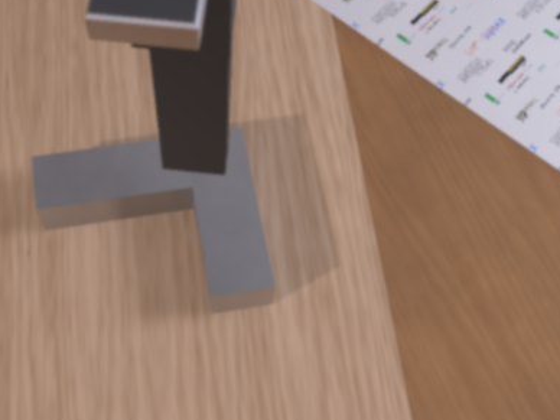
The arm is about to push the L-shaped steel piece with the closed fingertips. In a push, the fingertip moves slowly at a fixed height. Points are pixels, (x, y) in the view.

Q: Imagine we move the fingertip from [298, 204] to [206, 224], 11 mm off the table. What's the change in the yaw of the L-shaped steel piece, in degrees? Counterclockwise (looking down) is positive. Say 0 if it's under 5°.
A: -16
